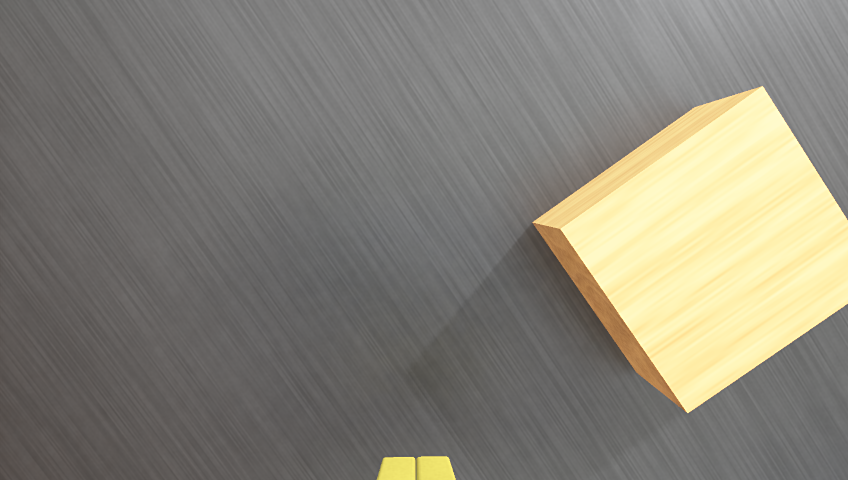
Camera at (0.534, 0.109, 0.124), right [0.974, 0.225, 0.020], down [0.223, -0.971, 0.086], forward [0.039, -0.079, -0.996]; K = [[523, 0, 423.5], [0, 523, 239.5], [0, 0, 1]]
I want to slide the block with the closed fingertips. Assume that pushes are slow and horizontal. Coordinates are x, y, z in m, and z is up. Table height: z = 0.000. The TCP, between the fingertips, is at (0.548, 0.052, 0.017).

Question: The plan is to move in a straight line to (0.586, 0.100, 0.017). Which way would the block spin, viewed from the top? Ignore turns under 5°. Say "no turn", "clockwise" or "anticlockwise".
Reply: no turn
